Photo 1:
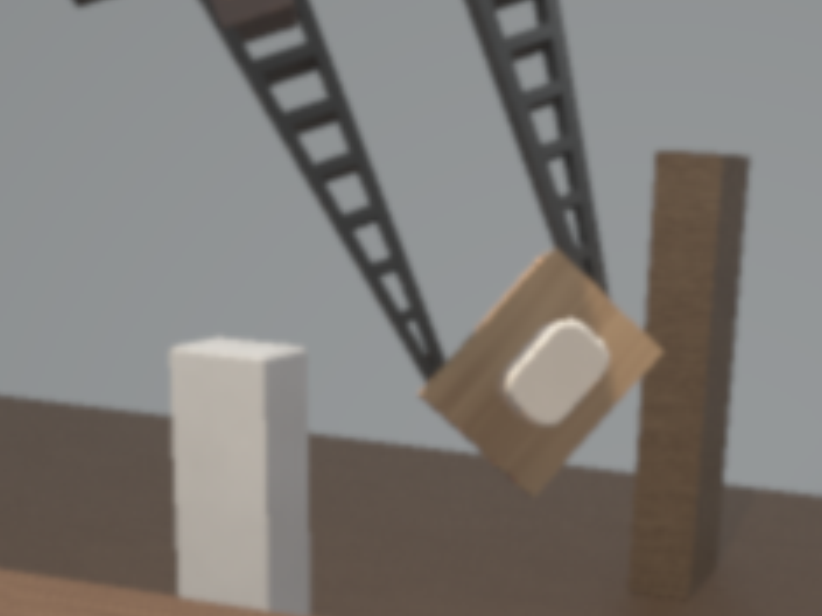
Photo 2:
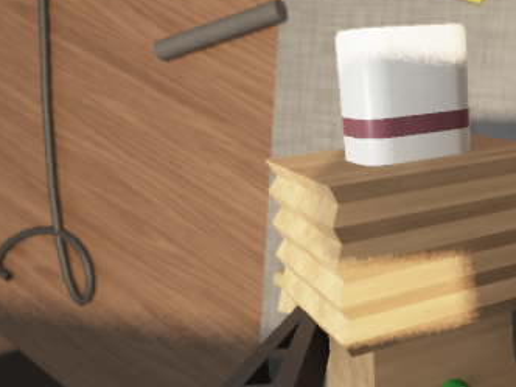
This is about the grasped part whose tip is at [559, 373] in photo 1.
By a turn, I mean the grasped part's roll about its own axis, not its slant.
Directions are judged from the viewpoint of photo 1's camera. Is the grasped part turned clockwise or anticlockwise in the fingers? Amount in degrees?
Anticlockwise, 27.5°
